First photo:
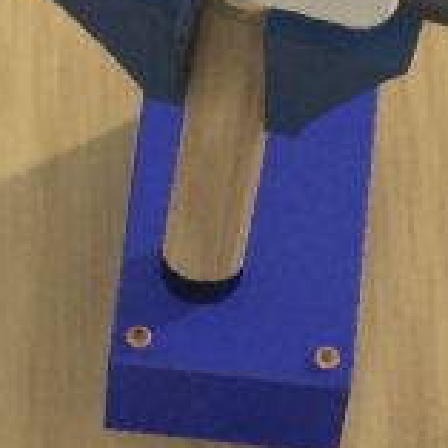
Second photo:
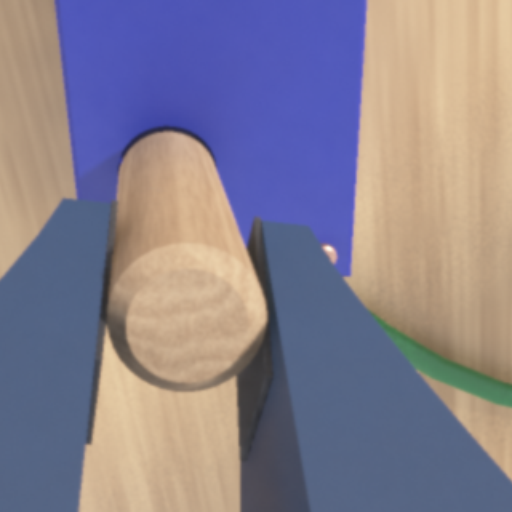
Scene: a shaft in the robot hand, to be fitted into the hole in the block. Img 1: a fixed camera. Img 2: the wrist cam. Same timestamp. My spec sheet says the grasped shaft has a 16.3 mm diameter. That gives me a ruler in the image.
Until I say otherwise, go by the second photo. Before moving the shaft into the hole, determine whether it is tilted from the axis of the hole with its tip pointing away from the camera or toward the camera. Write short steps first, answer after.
If it were straight, the shaft would be seen about 27° from end-on
It's seen about 13° from end-on
Its tail end leans 27 - 13 = 14° toward the camera, so its tip points away from the camera
Answer: Away
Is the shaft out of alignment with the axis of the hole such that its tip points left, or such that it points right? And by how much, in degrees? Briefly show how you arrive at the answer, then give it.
Tip at [167, 177]
50 mm back along its center line: [180, 272]
If it were straight, that would be at [167, 365]
The difference has a component of 12.3 px right
At about 8.33 px/mm, that's 12.3 / 8.33 = 1.5 mm
Its tail end leans asin(1.5 / 50) = 2° that way, so its tip points left
Answer: Left, 2 degrees
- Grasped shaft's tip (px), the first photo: [201, 260]
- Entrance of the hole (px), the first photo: [200, 268]
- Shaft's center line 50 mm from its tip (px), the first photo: [236, 62]
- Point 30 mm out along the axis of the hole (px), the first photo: [211, 181]
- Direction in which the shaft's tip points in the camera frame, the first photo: [-0.08, 0.64, 0.76]
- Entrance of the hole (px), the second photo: [167, 171]
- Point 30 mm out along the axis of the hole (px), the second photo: [167, 266]
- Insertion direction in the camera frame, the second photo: [0.03, -0.52, 0.86]
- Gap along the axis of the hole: 2.7 mm
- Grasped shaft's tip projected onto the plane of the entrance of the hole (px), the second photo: [167, 170]
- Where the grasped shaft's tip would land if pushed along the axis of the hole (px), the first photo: [201, 268]
